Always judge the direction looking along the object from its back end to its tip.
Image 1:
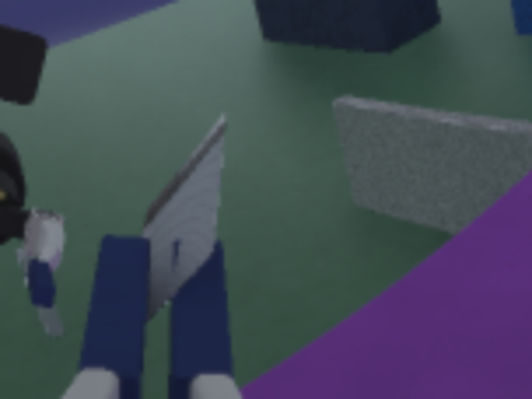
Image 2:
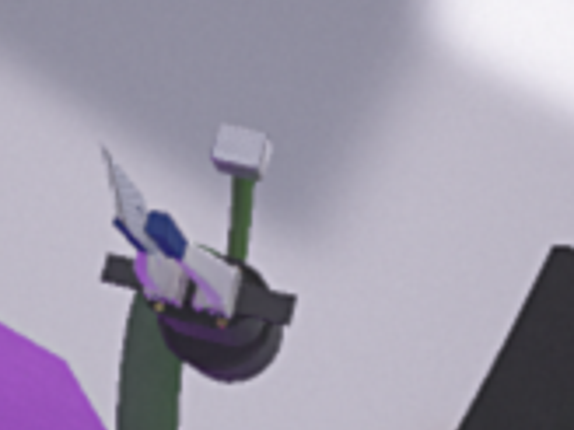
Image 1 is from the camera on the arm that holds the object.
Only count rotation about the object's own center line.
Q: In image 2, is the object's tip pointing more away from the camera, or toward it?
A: Toward
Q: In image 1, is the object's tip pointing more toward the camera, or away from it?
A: Away
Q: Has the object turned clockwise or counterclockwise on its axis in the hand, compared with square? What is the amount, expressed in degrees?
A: Clockwise, 31°
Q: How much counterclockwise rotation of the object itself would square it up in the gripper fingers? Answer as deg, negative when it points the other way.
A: +31
